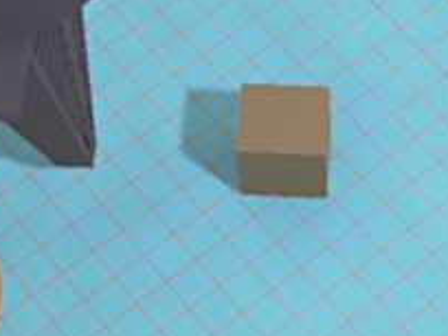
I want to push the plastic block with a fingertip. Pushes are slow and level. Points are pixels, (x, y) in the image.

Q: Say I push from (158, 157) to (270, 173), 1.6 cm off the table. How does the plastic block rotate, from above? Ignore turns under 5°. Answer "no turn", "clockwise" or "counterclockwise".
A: counterclockwise
